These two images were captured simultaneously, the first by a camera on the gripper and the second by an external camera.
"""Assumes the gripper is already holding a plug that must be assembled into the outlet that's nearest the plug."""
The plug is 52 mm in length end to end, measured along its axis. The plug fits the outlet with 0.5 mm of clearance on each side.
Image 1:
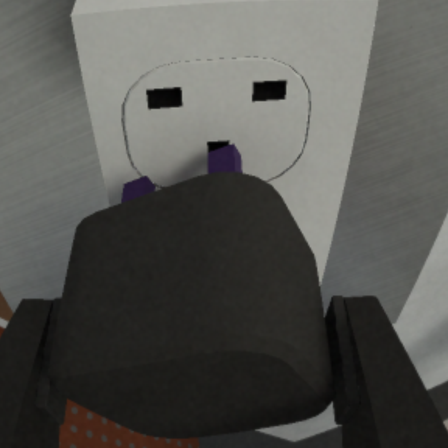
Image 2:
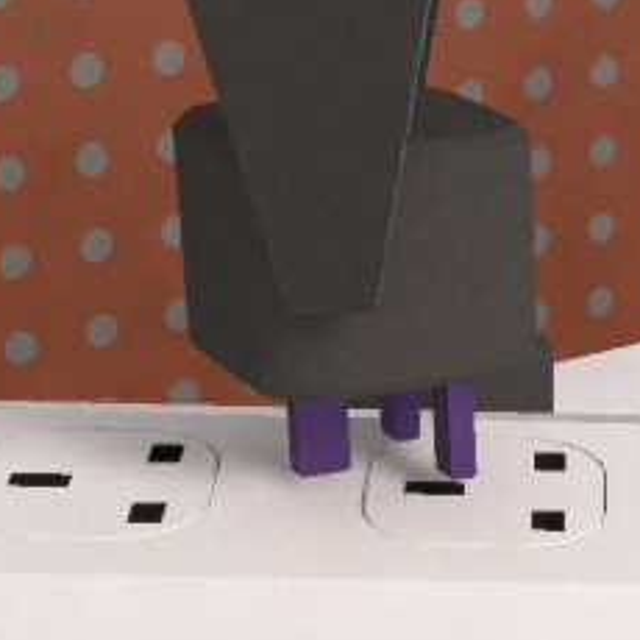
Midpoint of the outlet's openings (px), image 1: (218, 130)
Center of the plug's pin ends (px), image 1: (199, 194)
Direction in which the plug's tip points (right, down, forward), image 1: [0.00, -0.71, 0.71]
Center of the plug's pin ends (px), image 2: (368, 464)
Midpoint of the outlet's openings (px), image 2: (485, 489)
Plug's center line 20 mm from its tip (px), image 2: (361, 334)
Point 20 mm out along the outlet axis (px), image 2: (485, 363)
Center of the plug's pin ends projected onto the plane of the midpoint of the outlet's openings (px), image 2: (369, 474)
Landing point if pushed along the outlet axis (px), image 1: (199, 189)
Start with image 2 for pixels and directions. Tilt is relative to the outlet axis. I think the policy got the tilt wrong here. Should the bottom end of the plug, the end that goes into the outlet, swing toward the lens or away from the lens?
away
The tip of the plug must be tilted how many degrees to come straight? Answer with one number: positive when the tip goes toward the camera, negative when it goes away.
-6°
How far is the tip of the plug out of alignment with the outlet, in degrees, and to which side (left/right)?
2 degrees, right
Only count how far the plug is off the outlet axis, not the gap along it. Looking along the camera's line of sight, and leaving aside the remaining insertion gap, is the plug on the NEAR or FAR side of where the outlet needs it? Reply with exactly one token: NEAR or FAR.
FAR
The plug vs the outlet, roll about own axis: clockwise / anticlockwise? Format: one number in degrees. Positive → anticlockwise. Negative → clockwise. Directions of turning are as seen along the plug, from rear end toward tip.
25
